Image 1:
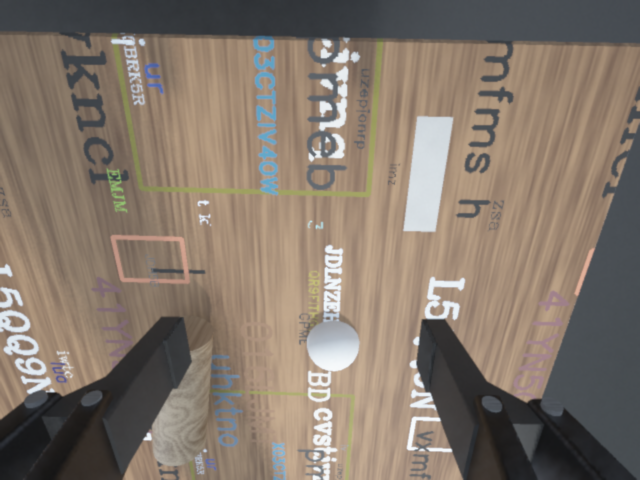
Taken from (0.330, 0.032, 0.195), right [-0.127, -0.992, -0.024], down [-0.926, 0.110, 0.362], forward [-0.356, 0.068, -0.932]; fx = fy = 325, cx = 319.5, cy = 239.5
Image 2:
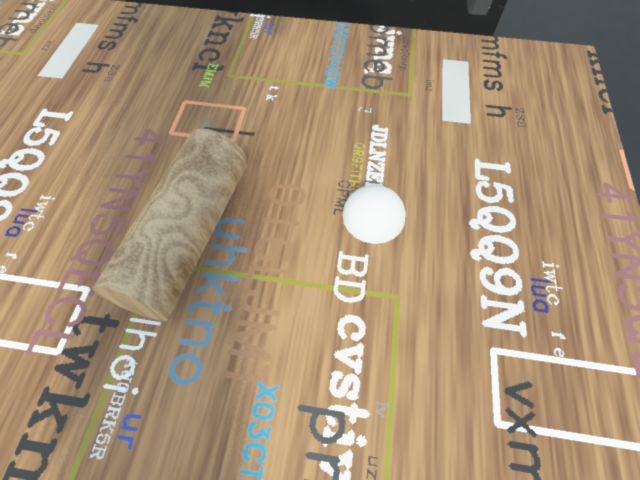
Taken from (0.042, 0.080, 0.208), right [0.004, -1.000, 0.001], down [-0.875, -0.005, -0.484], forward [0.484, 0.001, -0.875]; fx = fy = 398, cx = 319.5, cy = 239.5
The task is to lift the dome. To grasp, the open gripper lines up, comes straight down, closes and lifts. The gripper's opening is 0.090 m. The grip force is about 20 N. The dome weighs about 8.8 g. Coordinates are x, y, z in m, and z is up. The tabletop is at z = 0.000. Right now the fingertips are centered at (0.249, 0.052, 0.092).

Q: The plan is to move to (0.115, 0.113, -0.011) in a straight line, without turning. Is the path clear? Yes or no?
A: No

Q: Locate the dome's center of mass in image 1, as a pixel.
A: (333, 349)
